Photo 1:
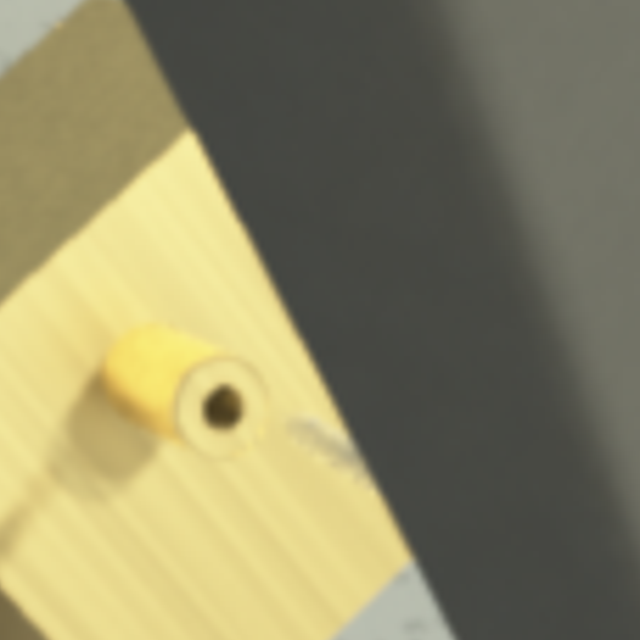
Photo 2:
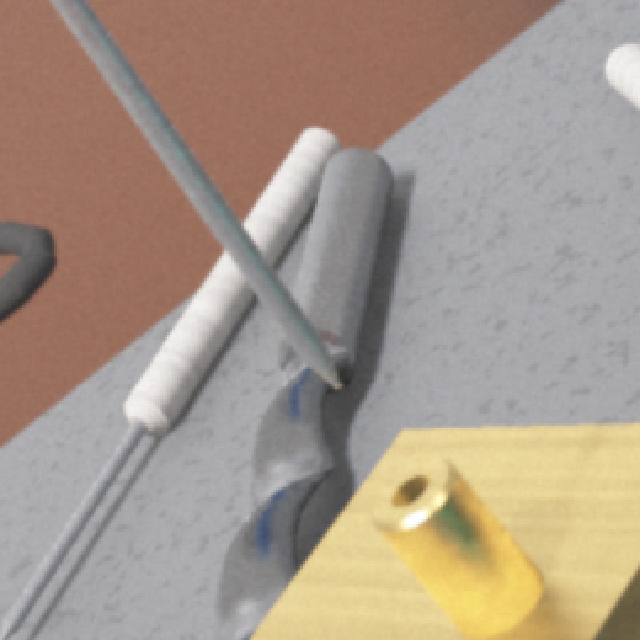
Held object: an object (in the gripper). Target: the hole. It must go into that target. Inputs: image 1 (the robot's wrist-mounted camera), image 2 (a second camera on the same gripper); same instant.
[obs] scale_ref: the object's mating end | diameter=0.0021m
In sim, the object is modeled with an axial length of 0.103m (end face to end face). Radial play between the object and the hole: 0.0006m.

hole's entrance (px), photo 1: (223, 408)
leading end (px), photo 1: (282, 415)
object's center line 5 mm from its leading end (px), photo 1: (315, 436)
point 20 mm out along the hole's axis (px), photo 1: (370, 476)
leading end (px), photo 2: (339, 388)
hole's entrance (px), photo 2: (410, 491)
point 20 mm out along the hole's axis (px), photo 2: (240, 281)
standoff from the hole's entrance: 10.1 mm
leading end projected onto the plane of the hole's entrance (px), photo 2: (425, 495)
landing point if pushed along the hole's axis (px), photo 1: (210, 383)
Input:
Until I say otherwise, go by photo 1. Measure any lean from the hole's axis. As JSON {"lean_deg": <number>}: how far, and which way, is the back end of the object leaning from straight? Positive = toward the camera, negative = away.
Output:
{"lean_deg": 2}
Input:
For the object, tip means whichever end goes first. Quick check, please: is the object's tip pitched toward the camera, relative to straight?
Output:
No
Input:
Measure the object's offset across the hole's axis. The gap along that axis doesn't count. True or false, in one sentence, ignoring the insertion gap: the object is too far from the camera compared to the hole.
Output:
False, it is not too far from the camera.
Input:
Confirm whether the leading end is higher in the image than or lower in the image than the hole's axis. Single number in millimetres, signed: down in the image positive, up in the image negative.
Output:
-1.2
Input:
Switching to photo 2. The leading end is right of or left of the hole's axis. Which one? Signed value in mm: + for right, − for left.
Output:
0.7
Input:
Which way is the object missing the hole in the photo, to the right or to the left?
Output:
It's missing it to the right.
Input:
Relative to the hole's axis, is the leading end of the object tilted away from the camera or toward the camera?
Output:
toward
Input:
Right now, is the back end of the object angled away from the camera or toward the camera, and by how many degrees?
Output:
Away from the camera, 2 degrees
